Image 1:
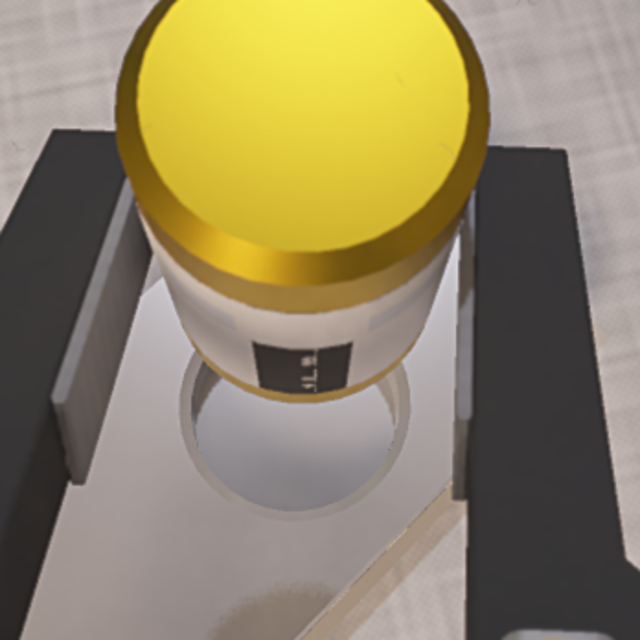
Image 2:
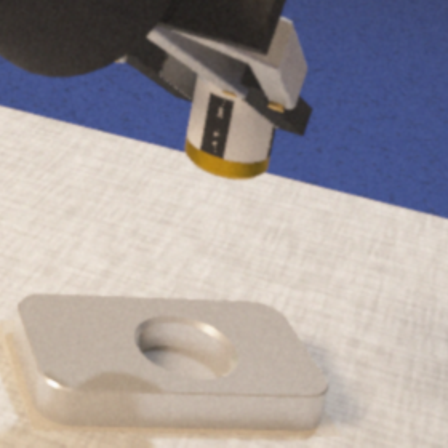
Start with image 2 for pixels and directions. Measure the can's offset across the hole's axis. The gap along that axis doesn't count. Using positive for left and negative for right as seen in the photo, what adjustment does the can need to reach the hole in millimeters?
+1 mm

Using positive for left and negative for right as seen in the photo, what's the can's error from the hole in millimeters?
-1 mm

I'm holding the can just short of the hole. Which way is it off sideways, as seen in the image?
Right.
